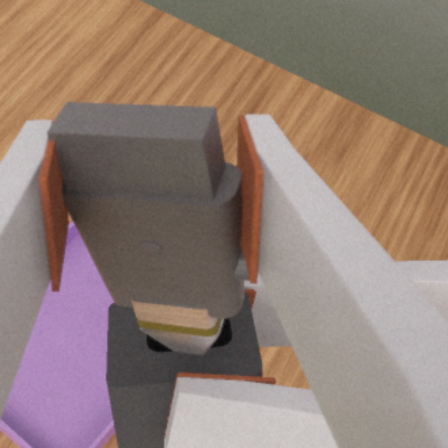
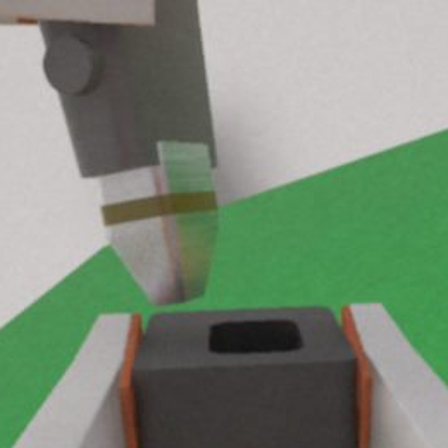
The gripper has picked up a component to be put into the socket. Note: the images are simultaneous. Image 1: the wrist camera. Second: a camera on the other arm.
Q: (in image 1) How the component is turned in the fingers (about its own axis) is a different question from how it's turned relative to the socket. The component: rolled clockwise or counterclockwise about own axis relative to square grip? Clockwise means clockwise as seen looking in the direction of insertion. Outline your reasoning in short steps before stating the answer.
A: Across its leading end, its midline runs from (173, 342) to (207, 347)
Square in the fingers, that would run from (173, 347) to (207, 342)
So it's rolled about 20° clockwise
=> clockwise

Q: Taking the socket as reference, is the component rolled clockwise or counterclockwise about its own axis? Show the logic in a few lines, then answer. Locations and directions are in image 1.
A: Across its leading end, its midline runs from (173, 342) to (207, 347)
Matched to the socket, that would run from (173, 347) to (207, 341)
So it's rolled about 21° clockwise
=> clockwise

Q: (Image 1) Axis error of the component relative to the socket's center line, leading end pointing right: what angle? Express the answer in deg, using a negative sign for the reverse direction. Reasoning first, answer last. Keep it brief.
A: Leading end at (190, 344)
50 mm back along its center line: (149, 192)
If it were straight, that would be at (177, 169)
The difference has a component of 28.5 px left
At about 5.02 px/mm, that's 28.5 / 5.02 = 5.7 mm
Its rear end leans asin(5.7 / 50) = 7° that way, so its leading end points right
=> 7

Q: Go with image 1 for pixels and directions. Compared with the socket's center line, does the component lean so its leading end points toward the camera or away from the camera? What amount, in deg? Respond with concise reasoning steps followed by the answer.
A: If it were straight, the component would be seen about 44° from end-on
It's seen about 37° from end-on
Its rear end leans 44 - 37 = 7° toward the camera, so its leading end points away from the camera
=> away, 7 degrees

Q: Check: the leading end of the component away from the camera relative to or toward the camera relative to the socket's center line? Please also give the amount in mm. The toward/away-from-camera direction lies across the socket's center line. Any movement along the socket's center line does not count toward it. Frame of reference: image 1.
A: toward, 10.9 mm

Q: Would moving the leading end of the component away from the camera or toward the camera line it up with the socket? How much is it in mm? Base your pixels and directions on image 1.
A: away, 10.9 mm
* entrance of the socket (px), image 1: (188, 329)
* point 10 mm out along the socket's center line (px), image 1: (186, 300)
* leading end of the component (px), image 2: (179, 301)
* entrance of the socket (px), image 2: (254, 335)
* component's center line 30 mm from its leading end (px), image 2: (139, 91)
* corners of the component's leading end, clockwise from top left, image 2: (152, 307), (176, 299), (206, 295), (183, 303)
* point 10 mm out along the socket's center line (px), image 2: (252, 269)
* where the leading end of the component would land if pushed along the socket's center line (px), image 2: (182, 338)
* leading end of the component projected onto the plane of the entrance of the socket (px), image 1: (191, 361)
